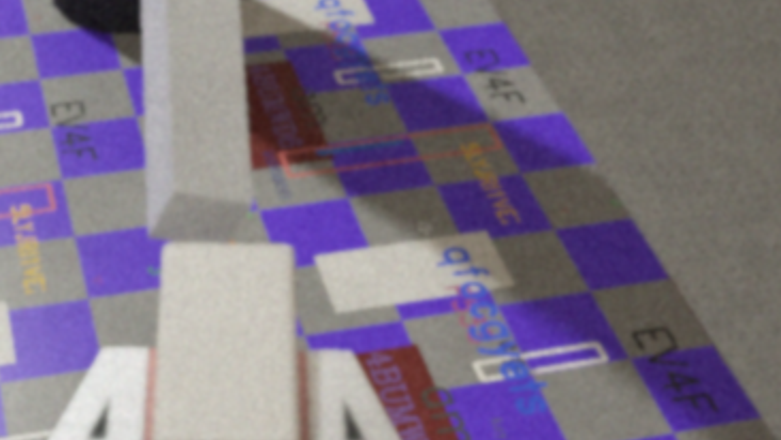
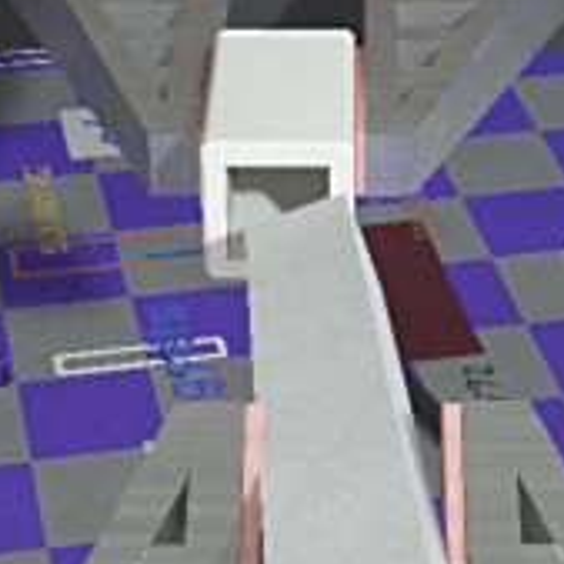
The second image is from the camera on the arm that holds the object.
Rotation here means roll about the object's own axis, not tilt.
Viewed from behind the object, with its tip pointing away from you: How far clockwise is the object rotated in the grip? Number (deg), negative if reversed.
-20

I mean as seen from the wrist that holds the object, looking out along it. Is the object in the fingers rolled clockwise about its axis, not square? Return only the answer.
No

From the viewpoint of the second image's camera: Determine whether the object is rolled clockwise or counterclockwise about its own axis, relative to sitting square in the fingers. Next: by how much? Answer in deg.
Counterclockwise, 20 degrees

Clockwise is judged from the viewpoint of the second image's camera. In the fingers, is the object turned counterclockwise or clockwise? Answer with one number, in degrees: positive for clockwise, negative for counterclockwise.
-20
